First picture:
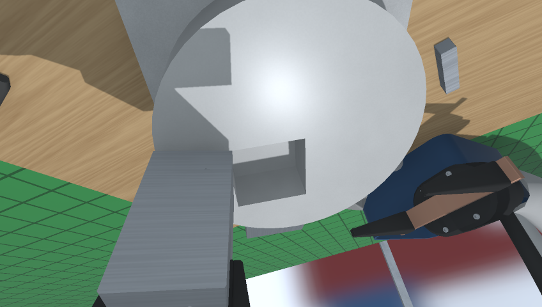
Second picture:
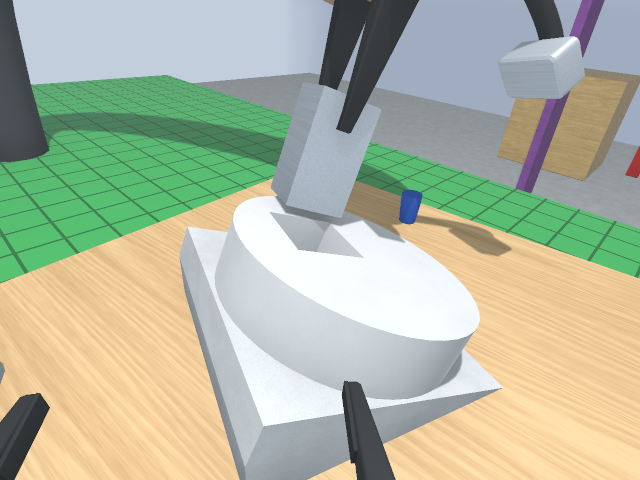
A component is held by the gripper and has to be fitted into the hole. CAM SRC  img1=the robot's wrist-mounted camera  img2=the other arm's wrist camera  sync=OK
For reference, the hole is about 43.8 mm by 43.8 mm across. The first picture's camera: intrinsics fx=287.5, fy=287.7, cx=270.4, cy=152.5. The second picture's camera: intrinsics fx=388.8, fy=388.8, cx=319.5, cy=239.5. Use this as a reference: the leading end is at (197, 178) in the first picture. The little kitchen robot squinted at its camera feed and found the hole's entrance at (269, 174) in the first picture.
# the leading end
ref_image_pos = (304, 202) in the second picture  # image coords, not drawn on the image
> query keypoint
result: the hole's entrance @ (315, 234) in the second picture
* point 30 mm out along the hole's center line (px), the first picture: (279, 213)
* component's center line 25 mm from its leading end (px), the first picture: (190, 214)
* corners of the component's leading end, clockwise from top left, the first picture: (154, 151), (231, 150), (233, 201), (167, 203)
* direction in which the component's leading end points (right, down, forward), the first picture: [-0.08, -0.61, 0.79]
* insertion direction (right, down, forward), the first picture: [-0.17, -0.60, 0.78]
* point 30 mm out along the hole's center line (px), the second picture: (335, 187)
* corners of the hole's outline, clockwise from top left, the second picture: (269, 211), (329, 222), (364, 257), (298, 249)
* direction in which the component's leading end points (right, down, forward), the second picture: [-0.33, 0.90, 0.28]
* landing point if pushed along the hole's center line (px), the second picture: (302, 207)
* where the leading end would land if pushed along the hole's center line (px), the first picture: (197, 174)
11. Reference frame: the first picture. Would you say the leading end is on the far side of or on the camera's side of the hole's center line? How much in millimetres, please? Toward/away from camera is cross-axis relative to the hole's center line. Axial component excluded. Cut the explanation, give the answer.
6.5 mm to the camera's side
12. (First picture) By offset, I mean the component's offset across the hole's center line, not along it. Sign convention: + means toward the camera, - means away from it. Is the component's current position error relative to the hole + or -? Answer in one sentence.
The error is +.
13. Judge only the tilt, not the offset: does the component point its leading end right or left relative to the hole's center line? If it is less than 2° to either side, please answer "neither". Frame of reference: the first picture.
right
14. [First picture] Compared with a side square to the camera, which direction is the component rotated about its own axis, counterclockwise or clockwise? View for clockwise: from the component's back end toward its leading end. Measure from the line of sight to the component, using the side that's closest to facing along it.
counterclockwise
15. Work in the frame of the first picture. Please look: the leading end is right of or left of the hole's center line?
left
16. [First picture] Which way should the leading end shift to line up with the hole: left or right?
right
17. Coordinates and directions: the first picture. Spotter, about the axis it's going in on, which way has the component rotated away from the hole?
Clockwise
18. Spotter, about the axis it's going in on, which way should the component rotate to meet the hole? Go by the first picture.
Counterclockwise
